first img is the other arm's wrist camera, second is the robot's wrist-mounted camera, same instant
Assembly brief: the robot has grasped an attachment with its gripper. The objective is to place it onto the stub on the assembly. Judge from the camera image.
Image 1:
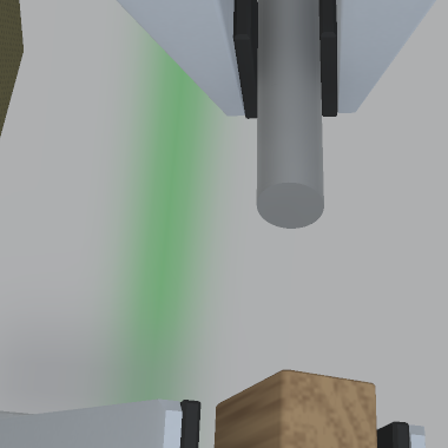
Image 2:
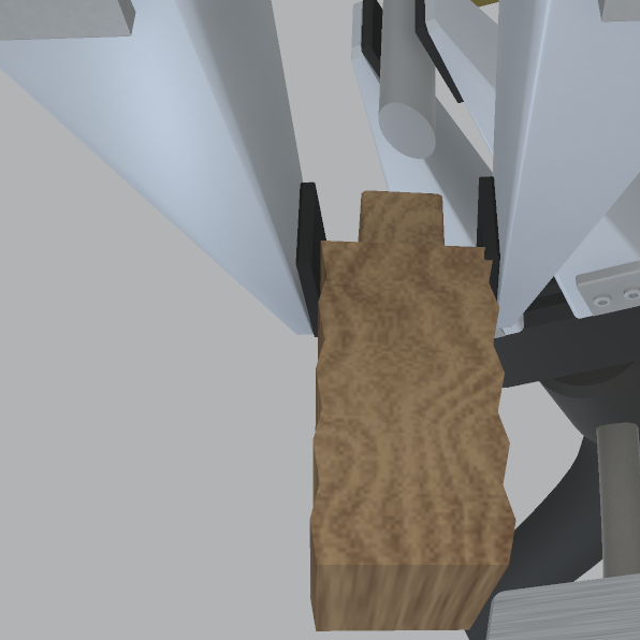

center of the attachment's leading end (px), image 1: (293, 394)
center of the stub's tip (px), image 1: (290, 206)
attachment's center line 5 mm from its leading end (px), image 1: (292, 432)
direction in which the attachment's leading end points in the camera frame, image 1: [0.01, -0.88, 0.48]
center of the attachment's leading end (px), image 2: (397, 227)
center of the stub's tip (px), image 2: (407, 131)
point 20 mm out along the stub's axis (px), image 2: (406, 213)
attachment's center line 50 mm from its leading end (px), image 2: (401, 498)
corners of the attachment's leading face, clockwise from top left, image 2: (361, 188), (443, 192), (430, 262), (356, 259)
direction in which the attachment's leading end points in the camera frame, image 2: [-0.04, -0.86, 0.51]
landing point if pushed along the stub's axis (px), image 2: (400, 121)
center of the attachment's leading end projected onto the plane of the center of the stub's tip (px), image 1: (291, 215)
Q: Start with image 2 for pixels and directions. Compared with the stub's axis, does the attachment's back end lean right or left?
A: right
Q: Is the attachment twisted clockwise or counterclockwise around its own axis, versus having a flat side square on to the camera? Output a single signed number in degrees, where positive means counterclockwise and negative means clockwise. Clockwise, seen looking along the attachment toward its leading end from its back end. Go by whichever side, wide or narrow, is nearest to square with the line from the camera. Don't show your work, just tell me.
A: -5
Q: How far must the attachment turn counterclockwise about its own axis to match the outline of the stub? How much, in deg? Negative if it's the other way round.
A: 30
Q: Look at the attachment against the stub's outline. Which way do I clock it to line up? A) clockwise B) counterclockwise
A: B
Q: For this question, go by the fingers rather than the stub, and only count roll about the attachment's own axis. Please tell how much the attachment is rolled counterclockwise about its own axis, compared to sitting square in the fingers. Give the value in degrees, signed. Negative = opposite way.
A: -7
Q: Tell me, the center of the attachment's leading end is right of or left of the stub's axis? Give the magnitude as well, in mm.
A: left, 1 mm
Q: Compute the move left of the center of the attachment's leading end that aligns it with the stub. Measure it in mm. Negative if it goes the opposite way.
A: -1
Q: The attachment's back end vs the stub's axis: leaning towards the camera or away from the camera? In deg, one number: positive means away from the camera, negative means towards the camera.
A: 1
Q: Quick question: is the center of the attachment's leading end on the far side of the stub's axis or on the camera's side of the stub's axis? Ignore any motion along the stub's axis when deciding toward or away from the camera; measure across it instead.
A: camera's side
